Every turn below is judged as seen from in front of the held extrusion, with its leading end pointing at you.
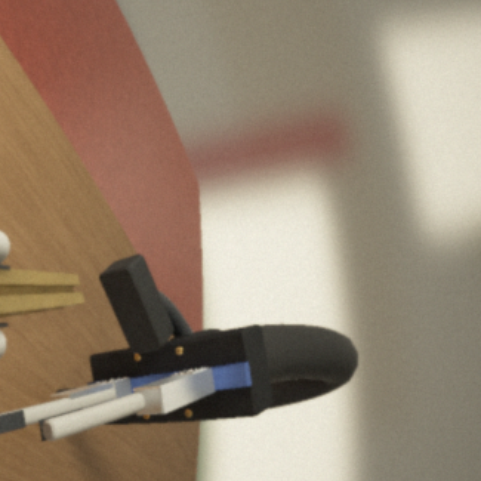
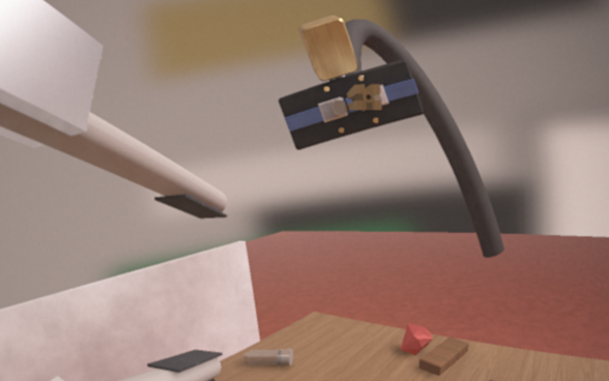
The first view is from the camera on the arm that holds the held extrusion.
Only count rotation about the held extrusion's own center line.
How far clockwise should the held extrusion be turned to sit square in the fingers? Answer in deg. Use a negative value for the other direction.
-16

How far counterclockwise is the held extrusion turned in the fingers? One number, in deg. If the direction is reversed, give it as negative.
-16
